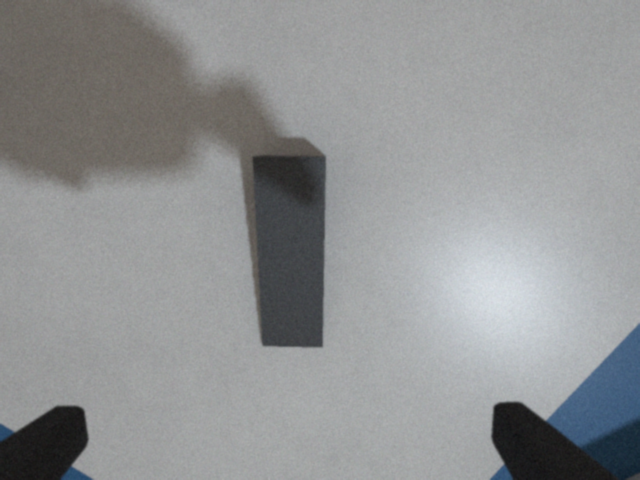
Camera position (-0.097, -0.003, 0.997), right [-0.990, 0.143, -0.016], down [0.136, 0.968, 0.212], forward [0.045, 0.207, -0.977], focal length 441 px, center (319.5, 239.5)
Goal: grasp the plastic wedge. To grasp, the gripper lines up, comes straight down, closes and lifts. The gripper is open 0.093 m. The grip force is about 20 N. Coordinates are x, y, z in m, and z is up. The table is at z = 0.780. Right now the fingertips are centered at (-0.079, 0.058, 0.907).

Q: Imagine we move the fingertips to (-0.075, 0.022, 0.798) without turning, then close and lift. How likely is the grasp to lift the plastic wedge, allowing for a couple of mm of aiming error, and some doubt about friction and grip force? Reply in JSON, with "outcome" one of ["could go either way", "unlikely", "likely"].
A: {"outcome": "likely"}

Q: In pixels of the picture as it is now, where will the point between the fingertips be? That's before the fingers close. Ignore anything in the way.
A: (285, 206)
